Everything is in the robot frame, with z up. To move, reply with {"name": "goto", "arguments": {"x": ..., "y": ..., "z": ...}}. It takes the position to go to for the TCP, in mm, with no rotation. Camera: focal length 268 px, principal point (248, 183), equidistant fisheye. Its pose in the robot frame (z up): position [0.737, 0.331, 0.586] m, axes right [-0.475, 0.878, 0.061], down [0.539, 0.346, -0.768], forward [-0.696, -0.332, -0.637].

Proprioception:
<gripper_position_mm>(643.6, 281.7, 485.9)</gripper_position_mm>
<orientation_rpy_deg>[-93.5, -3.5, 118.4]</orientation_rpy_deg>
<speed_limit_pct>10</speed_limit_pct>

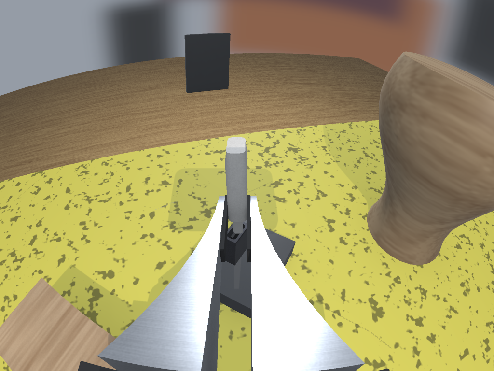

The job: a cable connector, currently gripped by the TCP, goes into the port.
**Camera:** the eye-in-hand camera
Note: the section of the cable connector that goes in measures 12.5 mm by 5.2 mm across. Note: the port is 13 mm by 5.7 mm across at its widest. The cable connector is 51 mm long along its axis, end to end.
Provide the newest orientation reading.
[-93.5, -3.5, 118.4]
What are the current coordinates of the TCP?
(643.6, 281.7, 485.9)
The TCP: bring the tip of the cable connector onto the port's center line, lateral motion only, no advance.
{"name": "goto", "arguments": {"x": 646.0, "y": 281.6, "z": 485.9}}
